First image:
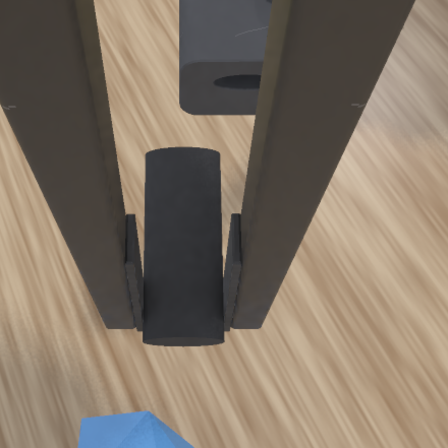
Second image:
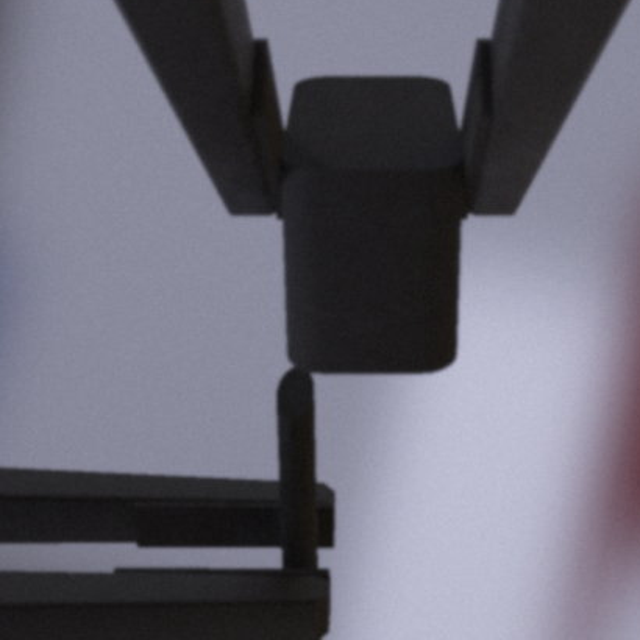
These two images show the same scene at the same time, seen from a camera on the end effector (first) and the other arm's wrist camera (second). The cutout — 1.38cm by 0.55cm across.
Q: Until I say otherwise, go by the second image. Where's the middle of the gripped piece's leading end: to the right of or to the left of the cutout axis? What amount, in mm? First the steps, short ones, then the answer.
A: Tip at [295, 391], cutout at [352, 299]
Gap along the axis ≈ 21.3 mm
Pushed straight in, it lands at [291, 252]
Its miss has a component of 60.0 px left
Scale that way ≈ 7.95 px/mm
Offset = 60.0 / 7.95 = 7.5 mm
So: left, 7.5 mm
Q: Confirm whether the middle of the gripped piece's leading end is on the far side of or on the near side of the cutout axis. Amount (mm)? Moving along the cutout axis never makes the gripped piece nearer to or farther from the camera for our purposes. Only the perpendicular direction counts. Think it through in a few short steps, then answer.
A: The second image: tip at [295, 391], cutout at [352, 299]
The first image: tip at [182, 154], cutout at [247, 82]
Let g be the gap along the axis, d the offset away from the second image's camera, and s the offset to the right in the second image
s ≈ -7.5 mm
In the second image it looks 12.6 mm out along the axis: 0.88 g - 0.47 d - 0.01 s = 12.6
In the first image it looks -12.1 mm across the axis (right is positive): -0.99 d - 0.15 s = -12.1
Solving: g = 21.4 mm, d = 13.4 mm
So: far side, 13.4 mm
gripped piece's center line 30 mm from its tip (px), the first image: [183, 310]
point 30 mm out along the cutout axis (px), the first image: [252, 217]
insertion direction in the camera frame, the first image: [0.00, -0.94, 0.35]
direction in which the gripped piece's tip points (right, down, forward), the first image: [0.00, -0.94, 0.35]
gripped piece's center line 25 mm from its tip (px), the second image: [299, 538]
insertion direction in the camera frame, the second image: [0.00, -0.92, -0.39]
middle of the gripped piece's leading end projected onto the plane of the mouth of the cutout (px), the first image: [182, 57]
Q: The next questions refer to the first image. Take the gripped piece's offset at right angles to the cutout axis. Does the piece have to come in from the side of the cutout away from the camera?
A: No
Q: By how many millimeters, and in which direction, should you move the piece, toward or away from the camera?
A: 8.9 mm away from the camera
